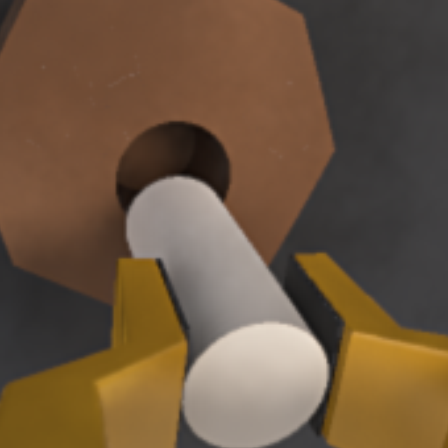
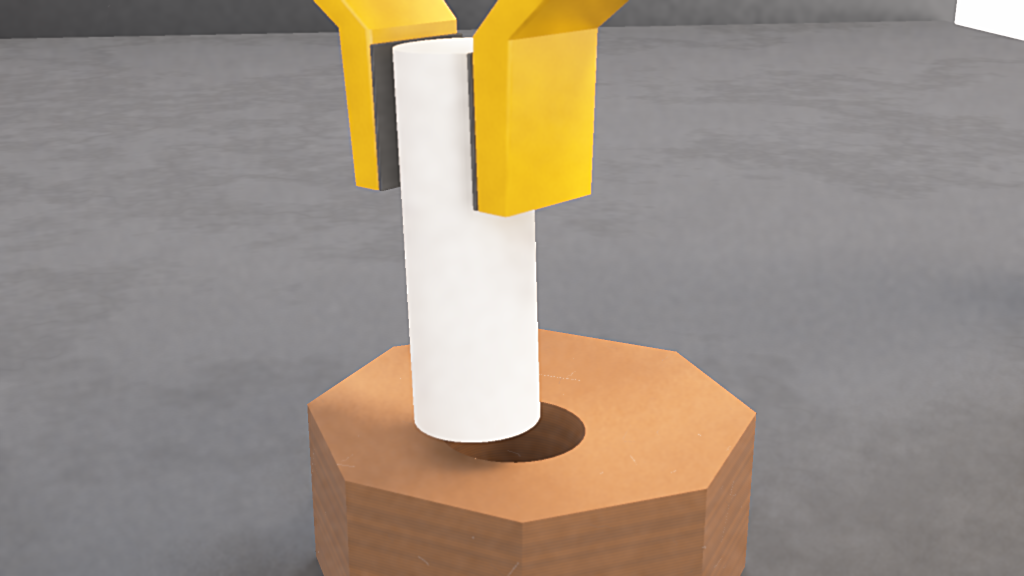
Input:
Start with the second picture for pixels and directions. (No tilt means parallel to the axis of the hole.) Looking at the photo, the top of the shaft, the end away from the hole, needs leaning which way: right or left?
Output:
right

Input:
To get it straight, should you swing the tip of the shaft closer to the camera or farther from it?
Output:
farther

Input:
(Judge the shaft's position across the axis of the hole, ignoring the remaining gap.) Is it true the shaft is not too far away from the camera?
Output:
Yes

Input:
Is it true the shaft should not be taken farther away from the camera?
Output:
No

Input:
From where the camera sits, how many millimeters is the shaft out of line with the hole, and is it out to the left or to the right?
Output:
7.0 mm, to the left

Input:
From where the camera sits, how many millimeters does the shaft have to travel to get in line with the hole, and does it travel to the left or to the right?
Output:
7.0 mm, to the right
